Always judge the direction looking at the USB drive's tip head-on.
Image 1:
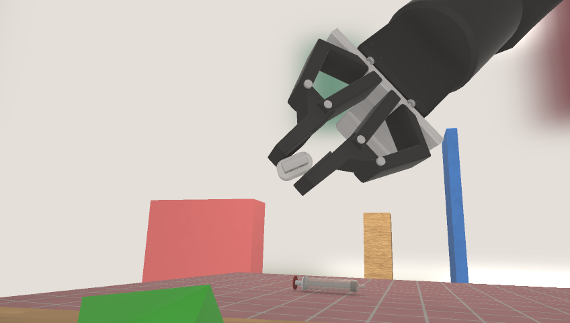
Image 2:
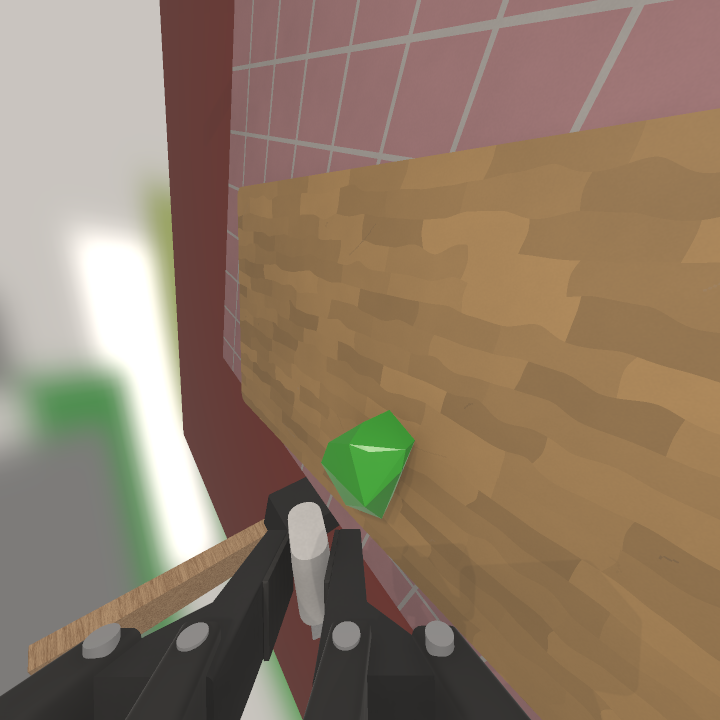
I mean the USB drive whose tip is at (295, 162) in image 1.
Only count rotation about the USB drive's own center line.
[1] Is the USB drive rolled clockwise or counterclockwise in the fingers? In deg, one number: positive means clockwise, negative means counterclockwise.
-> 19
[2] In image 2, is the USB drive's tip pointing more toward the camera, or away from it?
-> away
